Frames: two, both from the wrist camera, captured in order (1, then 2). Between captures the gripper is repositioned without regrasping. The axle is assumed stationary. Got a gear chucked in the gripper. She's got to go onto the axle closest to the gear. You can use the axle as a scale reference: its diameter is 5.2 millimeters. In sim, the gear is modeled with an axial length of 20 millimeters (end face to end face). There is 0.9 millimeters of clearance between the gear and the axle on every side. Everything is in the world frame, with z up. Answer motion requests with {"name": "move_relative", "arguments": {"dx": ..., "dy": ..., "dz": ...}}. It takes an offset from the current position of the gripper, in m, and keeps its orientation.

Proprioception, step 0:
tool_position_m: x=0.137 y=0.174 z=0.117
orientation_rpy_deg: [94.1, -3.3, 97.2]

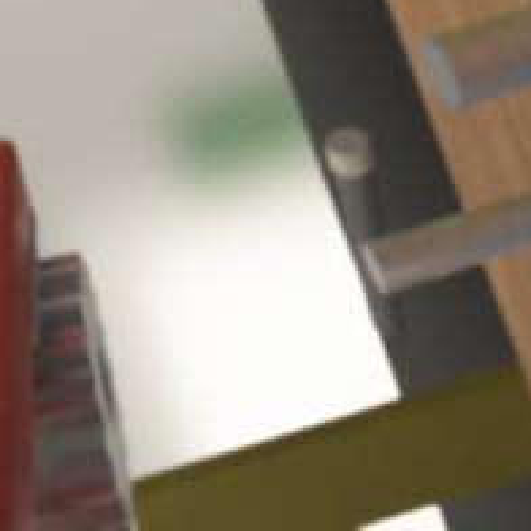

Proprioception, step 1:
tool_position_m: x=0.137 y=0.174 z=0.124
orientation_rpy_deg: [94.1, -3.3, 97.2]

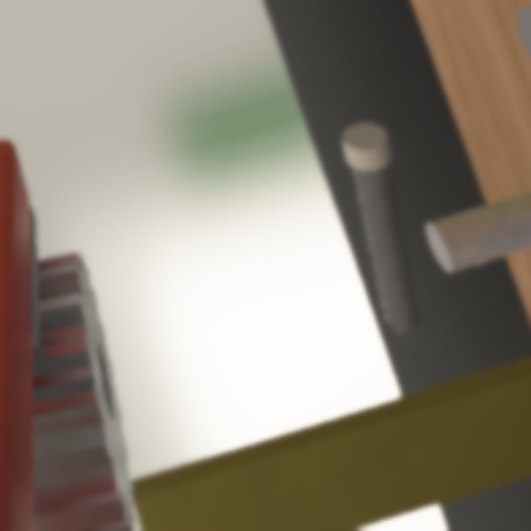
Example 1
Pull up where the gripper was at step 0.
x=0.137 y=0.174 z=0.117
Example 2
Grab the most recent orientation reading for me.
[94.1, -3.3, 97.2]
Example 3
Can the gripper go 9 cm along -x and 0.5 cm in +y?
{"name": "move_relative", "arguments": {"dx": -0.090, "dy": 0.005, "dz": 0.000}}
